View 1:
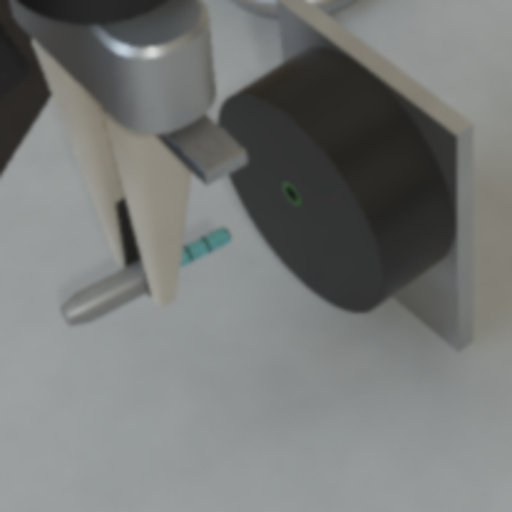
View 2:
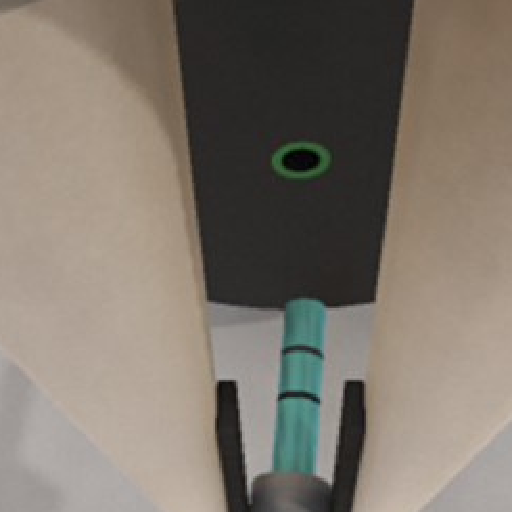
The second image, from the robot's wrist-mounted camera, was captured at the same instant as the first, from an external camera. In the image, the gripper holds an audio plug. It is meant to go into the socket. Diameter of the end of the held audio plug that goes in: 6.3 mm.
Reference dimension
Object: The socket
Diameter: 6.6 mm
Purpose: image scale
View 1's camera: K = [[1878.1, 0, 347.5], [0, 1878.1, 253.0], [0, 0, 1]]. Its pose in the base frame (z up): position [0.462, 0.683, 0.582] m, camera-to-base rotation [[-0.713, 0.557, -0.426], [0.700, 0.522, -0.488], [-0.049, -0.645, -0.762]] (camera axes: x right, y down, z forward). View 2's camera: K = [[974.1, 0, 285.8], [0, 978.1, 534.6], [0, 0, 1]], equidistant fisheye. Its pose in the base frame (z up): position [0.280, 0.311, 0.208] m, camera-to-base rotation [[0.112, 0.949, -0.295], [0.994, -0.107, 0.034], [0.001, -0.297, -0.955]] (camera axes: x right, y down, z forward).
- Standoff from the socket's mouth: 28.8 mm
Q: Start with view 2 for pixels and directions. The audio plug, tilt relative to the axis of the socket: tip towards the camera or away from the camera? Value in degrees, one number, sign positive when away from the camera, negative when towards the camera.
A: 1.3
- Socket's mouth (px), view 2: (301, 160)
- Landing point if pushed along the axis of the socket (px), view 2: (295, 160)
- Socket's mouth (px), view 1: (291, 193)
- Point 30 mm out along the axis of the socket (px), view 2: (313, 311)
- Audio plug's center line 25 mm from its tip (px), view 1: (167, 264)
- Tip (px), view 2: (306, 304)
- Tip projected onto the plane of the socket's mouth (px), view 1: (289, 192)
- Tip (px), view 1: (228, 233)
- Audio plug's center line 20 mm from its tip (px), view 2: (296, 422)
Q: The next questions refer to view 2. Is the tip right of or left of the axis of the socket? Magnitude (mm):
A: Left, 1.0 mm
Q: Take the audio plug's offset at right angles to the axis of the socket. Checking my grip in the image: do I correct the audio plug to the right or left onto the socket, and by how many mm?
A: Right, 1.0 mm
